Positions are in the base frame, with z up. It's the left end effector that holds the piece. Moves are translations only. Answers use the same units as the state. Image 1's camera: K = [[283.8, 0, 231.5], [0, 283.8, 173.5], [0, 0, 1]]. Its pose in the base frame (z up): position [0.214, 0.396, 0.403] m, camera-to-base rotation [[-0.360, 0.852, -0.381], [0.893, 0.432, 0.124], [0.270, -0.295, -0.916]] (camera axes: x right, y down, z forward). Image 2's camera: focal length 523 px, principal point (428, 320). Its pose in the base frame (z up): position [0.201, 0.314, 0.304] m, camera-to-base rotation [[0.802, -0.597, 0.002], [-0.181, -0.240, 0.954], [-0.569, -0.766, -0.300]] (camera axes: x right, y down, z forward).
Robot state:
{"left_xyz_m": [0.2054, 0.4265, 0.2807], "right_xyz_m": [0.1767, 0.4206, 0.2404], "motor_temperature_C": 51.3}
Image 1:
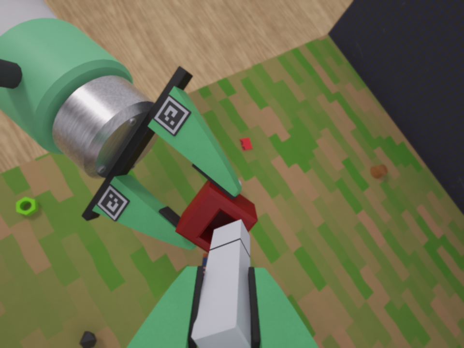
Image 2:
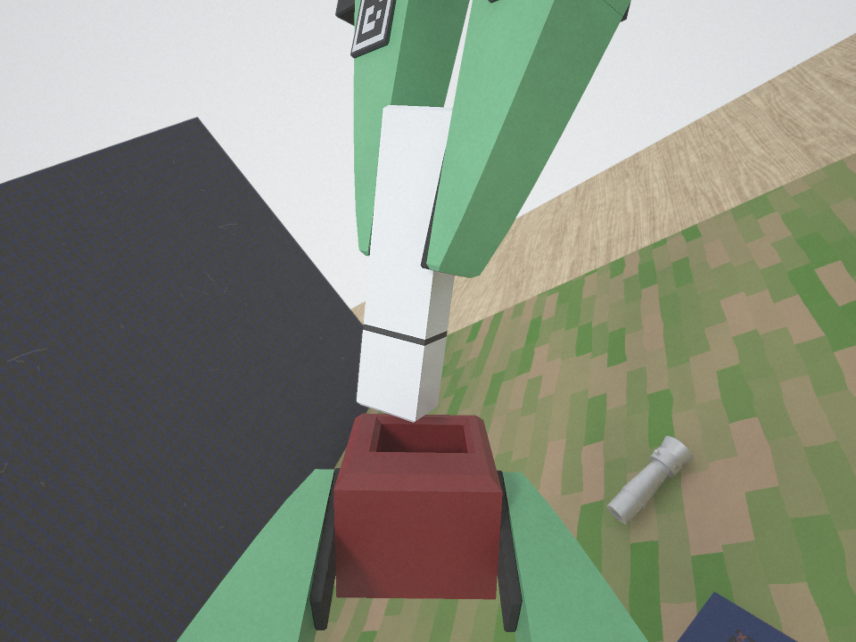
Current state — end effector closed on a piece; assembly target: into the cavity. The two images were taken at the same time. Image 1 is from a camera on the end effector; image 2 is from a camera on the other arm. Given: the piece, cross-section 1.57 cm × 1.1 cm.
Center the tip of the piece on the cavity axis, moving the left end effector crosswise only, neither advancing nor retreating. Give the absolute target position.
[0.2097, 0.4222, 0.2775]

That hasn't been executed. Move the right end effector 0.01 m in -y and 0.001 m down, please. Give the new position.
[0.1767, 0.4106, 0.2394]
